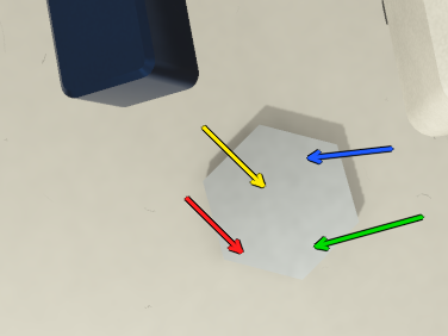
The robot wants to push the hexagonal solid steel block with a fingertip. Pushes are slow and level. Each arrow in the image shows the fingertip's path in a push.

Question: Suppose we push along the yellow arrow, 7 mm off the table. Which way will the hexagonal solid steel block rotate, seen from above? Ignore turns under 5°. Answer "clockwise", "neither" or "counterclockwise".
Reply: neither
